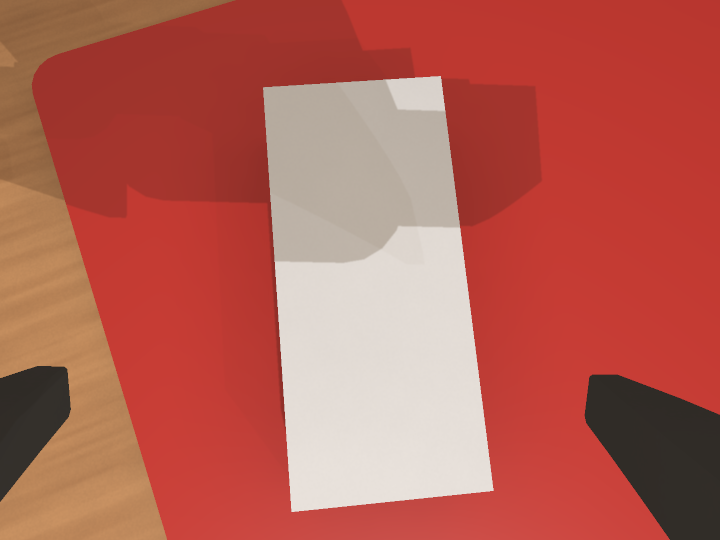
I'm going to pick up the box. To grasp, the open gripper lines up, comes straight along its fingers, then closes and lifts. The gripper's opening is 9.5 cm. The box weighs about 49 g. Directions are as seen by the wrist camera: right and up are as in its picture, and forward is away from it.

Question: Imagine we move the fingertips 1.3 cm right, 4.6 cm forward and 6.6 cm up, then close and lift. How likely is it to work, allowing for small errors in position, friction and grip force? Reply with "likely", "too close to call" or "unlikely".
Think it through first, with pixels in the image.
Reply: Open fingertips: (203, 95) and (570, 107)
Their height above the table: 4.7 cm
Way in: clear.
Between the pads: nothing. They close 1.1 cm short of it.
Answer: unlikely

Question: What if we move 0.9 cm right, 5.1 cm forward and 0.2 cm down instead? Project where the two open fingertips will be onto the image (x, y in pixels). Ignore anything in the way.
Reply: (192, 359) and (550, 365)

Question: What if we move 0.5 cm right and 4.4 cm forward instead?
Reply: (172, 355) and (545, 361)

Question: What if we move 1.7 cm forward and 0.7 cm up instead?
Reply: (107, 342) and (557, 349)

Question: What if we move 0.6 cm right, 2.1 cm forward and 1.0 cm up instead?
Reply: (143, 324) and (581, 331)

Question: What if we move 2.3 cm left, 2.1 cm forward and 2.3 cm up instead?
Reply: (10, 265) and (449, 274)

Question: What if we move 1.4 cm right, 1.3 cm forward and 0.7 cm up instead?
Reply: (168, 340) and (629, 347)
